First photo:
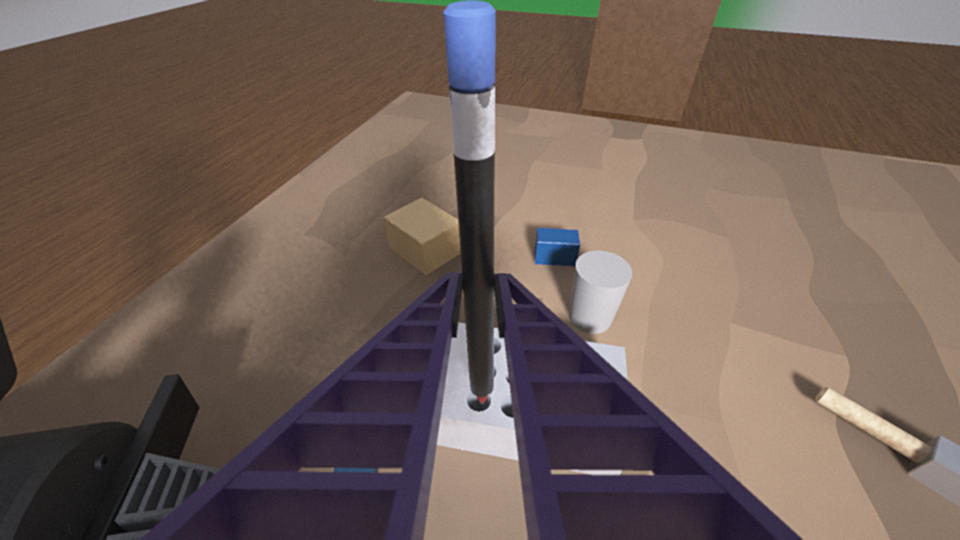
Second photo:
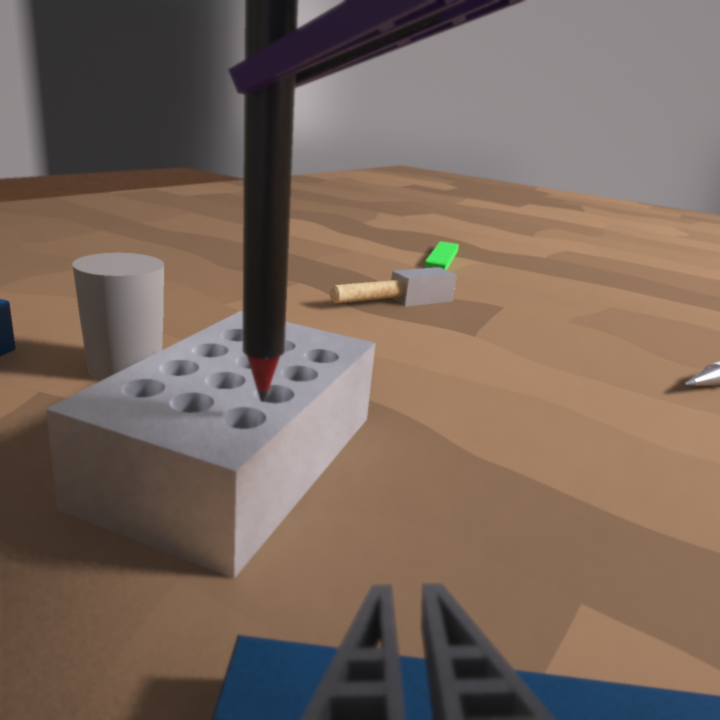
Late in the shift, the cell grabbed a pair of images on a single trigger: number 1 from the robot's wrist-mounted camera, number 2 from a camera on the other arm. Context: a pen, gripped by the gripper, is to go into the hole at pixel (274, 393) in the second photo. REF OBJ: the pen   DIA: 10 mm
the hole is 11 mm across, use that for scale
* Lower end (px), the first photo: (482, 403)
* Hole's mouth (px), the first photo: (512, 406)
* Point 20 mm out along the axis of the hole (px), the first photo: (515, 381)
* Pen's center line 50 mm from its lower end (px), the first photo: (479, 330)
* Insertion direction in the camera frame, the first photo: [0.00, 0.73, 0.68]
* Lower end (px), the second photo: (262, 401)
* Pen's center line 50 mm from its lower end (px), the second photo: (267, 195)
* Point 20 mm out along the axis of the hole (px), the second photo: (277, 324)
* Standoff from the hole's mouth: 4.7 mm
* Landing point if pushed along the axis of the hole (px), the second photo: (261, 417)
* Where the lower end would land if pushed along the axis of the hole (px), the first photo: (482, 408)

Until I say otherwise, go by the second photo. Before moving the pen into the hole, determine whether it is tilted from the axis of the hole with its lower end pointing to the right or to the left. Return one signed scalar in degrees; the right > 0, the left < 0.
1

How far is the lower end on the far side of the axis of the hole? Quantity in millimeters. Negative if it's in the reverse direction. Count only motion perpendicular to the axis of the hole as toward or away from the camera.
-13.3

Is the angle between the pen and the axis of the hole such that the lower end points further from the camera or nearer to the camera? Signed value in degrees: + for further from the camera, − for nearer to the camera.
1
